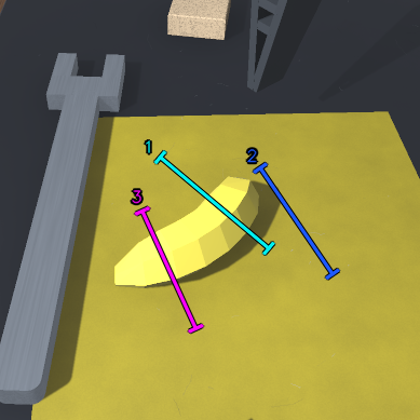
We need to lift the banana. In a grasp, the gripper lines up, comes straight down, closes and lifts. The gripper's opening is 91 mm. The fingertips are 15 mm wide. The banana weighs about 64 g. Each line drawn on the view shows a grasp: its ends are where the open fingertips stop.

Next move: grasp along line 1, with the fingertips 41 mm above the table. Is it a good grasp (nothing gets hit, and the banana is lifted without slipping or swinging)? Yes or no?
No
